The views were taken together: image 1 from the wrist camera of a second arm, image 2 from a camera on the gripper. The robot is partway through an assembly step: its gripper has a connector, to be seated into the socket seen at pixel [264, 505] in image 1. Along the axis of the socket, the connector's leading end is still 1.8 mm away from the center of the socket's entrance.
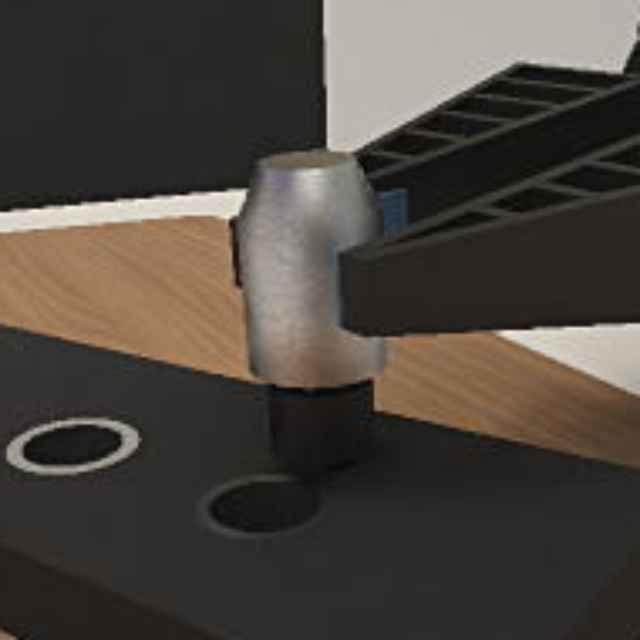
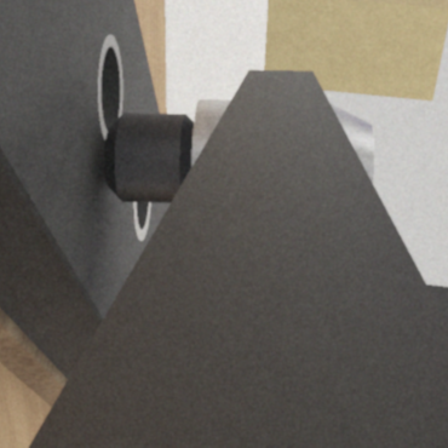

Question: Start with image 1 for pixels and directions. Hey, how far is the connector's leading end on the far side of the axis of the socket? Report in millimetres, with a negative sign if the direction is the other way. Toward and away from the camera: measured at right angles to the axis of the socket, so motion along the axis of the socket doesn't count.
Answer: 10.2
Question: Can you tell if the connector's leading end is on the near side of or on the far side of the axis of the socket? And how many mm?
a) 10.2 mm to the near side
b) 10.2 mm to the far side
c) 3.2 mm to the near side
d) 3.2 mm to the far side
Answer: b
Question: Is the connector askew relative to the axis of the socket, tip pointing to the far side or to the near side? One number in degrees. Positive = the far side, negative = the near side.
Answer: 0.2
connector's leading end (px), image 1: (323, 457)
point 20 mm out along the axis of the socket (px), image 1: (255, 362)
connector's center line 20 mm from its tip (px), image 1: (316, 318)
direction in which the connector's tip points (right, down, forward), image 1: [0.13, 0.95, 0.28]
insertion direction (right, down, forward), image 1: [0.13, 0.95, 0.28]
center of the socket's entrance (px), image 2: (111, 90)
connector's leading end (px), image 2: (111, 157)
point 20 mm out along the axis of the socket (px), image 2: (229, 93)
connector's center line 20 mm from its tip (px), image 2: (236, 159)
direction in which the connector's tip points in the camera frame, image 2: [-1.00, -0.02, 0.01]
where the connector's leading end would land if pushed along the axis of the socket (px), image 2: (100, 156)
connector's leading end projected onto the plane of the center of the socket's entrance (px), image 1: (323, 468)
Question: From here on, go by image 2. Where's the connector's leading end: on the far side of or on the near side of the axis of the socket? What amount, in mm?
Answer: 7.1 mm to the near side
